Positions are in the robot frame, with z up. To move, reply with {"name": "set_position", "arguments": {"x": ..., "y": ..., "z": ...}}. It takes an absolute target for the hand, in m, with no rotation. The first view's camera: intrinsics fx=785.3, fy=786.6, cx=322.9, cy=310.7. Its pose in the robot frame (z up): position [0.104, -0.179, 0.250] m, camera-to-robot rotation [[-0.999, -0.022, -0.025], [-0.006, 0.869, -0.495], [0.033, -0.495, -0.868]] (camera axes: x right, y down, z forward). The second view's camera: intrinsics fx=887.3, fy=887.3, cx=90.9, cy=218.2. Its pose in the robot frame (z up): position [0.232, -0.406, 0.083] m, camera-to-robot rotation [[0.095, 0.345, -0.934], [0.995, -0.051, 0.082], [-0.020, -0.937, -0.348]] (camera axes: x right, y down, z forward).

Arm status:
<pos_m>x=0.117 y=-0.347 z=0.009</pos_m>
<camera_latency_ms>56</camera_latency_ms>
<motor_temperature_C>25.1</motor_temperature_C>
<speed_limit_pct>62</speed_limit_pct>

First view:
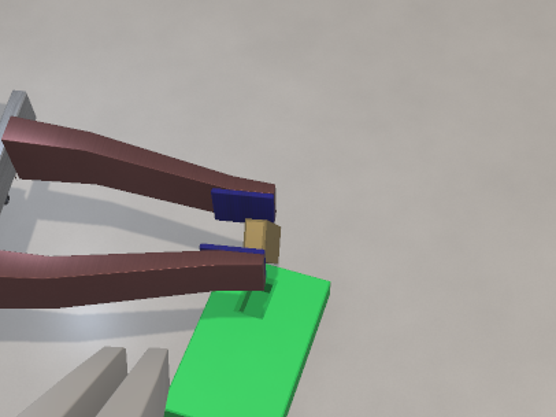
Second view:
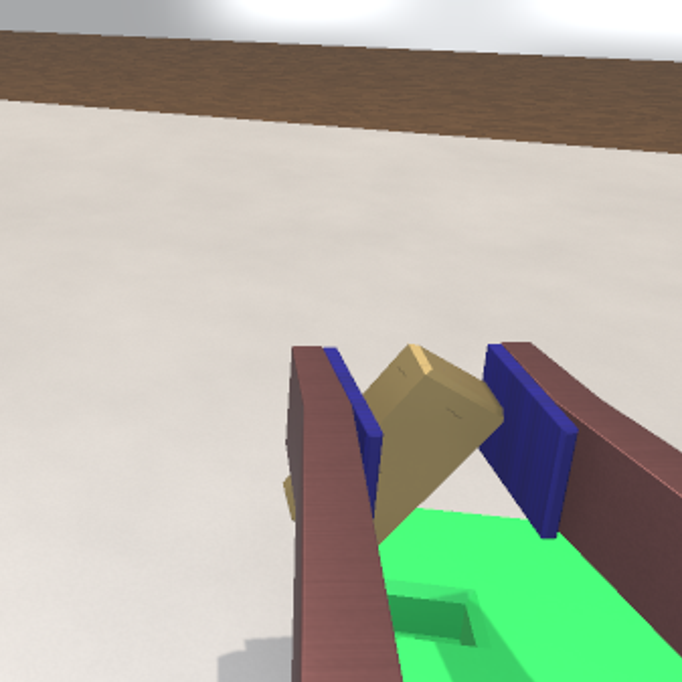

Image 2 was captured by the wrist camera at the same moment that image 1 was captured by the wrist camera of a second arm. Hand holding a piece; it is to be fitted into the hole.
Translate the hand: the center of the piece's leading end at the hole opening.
{"name": "set_position", "arguments": {"x": 0.123, "y": -0.331, "z": -0.005}}

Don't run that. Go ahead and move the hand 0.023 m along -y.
{"name": "set_position", "arguments": {"x": 0.117, "y": -0.370, "z": 0.009}}
